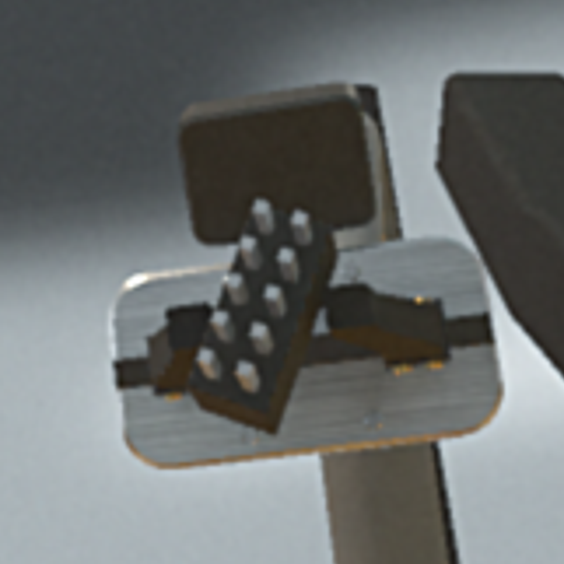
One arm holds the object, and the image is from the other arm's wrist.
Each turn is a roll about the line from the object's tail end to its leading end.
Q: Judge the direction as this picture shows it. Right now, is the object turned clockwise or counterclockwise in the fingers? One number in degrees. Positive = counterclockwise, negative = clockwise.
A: -26
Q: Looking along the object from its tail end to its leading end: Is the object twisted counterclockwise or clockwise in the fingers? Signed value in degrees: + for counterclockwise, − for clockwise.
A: +26
